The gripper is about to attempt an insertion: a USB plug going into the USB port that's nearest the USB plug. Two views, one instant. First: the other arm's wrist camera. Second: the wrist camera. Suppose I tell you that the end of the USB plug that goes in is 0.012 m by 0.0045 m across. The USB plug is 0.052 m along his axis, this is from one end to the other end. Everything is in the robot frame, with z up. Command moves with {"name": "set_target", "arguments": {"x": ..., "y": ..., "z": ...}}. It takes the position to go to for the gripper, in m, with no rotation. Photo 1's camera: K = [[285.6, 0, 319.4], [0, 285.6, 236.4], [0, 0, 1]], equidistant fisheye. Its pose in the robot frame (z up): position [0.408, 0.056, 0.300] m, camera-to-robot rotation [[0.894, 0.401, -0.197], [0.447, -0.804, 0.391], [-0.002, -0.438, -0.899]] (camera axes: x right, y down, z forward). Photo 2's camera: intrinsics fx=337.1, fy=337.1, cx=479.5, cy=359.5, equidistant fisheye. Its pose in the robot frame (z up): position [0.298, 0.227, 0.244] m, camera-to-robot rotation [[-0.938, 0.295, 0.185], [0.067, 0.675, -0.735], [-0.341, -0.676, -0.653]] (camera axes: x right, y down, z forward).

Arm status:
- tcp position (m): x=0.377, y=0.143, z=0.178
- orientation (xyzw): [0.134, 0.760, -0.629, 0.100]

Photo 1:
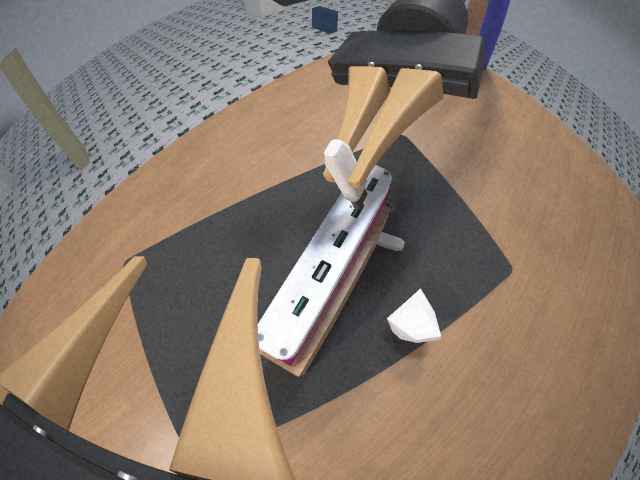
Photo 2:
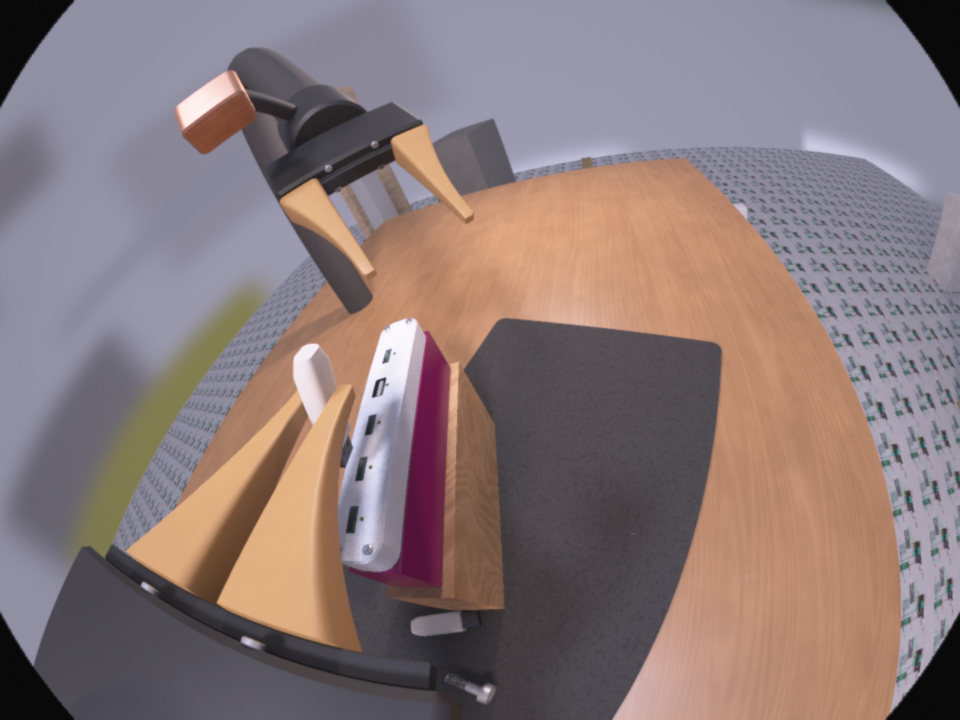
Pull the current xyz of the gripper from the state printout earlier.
x=0.377, y=0.143, z=0.178
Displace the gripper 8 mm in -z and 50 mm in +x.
{"name": "set_target", "arguments": {"x": 0.427, "y": 0.143, "z": 0.170}}
